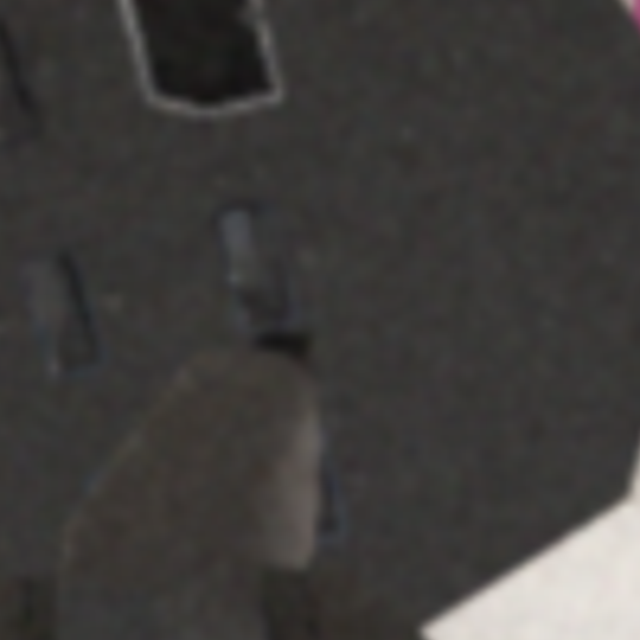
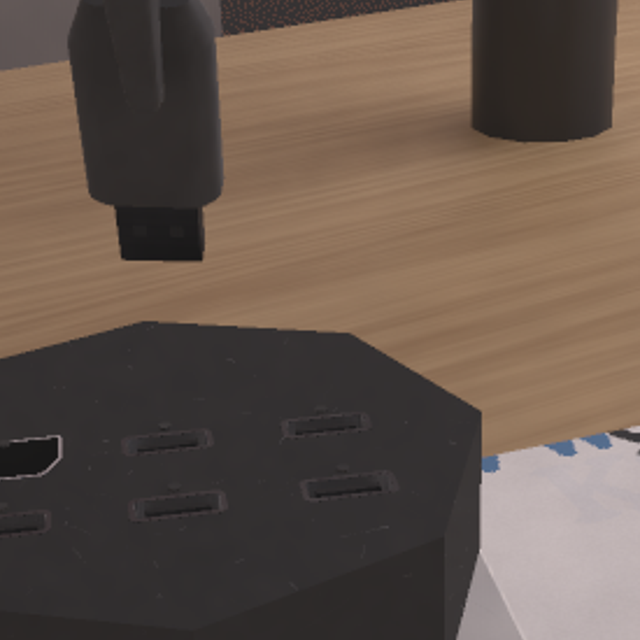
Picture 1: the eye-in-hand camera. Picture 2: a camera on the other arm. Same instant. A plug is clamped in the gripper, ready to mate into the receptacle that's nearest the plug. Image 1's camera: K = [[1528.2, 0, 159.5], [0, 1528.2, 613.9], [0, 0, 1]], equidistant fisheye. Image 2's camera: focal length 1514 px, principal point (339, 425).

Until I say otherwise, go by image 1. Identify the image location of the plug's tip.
(288, 398)
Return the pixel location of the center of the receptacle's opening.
(256, 267)
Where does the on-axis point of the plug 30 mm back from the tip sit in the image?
(180, 579)
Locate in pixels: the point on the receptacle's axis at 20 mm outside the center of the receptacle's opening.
(271, 331)
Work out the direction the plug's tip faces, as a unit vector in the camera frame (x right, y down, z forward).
[0.31, -0.52, 0.80]
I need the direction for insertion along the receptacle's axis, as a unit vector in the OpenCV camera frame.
[-0.01, -0.49, 0.87]
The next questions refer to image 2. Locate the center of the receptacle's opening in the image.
(167, 442)
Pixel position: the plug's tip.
(163, 252)
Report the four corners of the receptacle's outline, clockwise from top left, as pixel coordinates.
(126, 439), (205, 431), (208, 445), (128, 454)
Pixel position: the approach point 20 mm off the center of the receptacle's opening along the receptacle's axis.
(156, 324)
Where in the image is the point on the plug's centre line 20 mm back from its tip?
(152, 138)
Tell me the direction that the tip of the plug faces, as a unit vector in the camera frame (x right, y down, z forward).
[0.00, 0.70, 0.71]
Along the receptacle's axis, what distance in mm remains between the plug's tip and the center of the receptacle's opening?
31.3 mm
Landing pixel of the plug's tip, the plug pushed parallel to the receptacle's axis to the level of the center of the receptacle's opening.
(180, 440)
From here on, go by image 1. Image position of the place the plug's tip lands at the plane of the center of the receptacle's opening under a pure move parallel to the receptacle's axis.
(261, 286)
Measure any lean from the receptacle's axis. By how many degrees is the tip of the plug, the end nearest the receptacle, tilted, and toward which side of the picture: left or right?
18.6° to the right
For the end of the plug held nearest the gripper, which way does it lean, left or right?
left
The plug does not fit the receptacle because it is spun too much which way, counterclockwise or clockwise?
clockwise
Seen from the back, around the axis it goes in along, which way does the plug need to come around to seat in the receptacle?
Counterclockwise
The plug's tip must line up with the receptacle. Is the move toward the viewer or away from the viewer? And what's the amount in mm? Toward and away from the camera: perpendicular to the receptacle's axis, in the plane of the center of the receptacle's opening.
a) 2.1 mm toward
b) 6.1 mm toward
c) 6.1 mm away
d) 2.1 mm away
a
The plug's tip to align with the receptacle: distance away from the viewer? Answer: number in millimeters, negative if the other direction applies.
-2.1
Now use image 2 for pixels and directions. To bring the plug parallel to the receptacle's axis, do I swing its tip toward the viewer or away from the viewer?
toward
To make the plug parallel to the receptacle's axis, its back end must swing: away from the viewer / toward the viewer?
away
